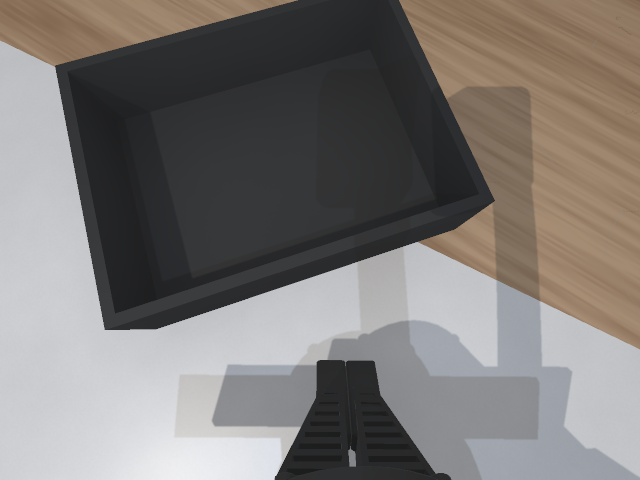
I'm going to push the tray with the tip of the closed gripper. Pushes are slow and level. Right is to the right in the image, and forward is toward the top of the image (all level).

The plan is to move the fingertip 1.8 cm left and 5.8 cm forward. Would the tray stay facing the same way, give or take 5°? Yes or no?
Yes

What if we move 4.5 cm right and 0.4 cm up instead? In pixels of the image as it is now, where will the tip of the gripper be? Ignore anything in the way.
[472, 368]

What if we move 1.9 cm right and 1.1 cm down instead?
[390, 364]

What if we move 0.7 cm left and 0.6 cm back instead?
[325, 384]

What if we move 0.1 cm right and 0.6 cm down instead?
[348, 365]

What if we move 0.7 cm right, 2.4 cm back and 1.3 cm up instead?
[371, 453]
